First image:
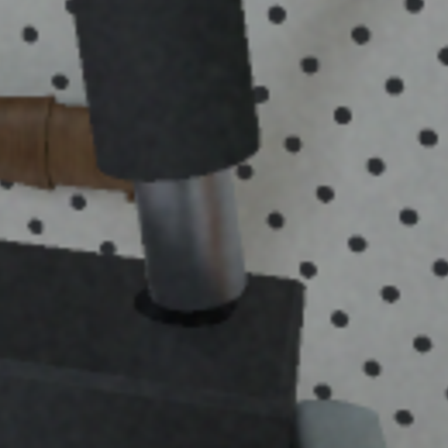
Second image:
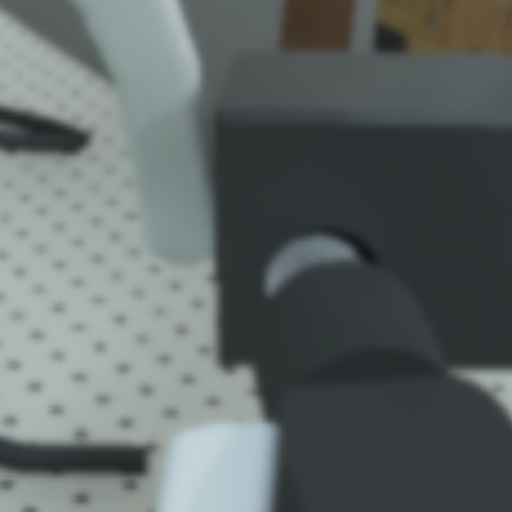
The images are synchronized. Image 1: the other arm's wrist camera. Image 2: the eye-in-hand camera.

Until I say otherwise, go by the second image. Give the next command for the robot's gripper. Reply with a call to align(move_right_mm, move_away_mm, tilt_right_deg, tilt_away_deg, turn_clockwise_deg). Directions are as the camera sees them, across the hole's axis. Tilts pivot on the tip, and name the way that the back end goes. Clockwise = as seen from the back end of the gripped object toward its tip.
align(1.3, 0.3, -11, 2, 0)
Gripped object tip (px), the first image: [198, 290]
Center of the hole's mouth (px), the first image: [183, 301]
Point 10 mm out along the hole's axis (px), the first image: [191, 193]
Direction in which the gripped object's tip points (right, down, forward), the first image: [0.15, 0.97, 0.19]
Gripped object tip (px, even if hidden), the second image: [314, 281]
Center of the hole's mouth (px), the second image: [329, 279]
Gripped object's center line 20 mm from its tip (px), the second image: [352, 386]
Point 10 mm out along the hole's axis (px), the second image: [323, 329]
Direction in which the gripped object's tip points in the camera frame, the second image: [-0.19, -0.13, 0.97]
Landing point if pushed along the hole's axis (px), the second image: [315, 275]
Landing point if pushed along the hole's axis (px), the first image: [197, 305]
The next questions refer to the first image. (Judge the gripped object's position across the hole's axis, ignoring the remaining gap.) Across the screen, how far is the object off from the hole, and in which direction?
1.2 mm to the right
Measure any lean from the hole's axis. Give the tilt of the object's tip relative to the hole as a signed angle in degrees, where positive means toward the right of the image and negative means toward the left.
+12°
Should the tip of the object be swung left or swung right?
It should be swung left.
